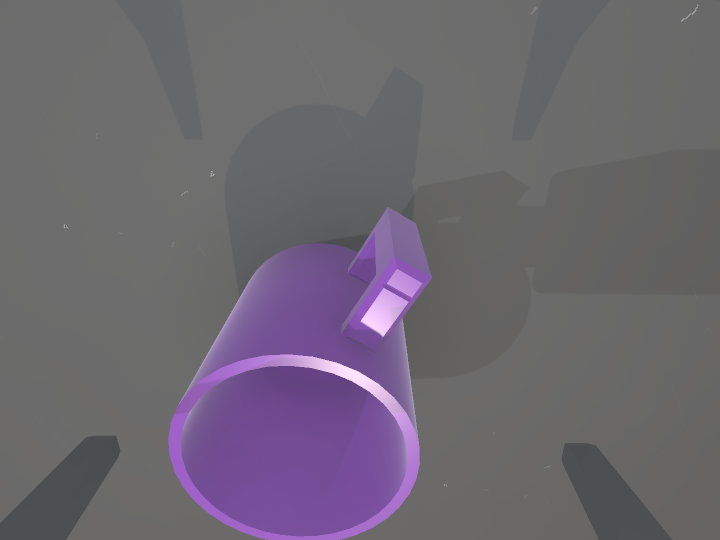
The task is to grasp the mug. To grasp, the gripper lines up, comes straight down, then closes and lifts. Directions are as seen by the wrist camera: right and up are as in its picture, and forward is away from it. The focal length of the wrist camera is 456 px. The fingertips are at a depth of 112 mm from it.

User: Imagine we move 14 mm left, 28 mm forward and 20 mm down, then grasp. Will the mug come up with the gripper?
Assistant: Yes

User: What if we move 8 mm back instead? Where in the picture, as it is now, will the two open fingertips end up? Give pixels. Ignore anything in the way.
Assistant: [100, 455] and [578, 463]

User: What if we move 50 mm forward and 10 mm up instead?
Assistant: [192, 361] and [499, 365]

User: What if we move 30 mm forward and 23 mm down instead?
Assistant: [169, 481] and [519, 487]

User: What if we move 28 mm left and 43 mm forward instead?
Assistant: [103, 395] and [423, 400]

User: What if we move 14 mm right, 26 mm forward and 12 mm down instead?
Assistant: [208, 451] and [570, 457]

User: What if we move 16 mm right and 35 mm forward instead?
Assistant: [224, 402] and [563, 407]
